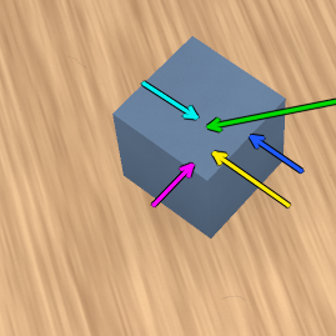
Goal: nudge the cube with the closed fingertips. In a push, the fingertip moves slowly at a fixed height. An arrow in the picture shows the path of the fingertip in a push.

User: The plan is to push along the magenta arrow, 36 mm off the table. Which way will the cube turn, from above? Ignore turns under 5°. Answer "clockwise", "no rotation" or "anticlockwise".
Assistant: anticlockwise
